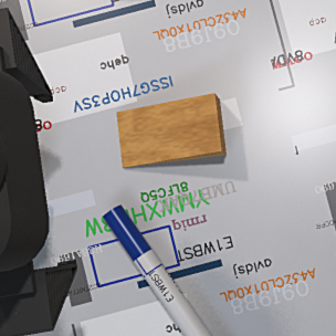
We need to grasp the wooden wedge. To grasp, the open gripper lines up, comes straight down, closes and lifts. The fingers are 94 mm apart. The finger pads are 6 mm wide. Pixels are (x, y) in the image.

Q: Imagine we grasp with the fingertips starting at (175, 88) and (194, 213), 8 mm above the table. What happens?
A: It's held firmly, and lifts cleanly.
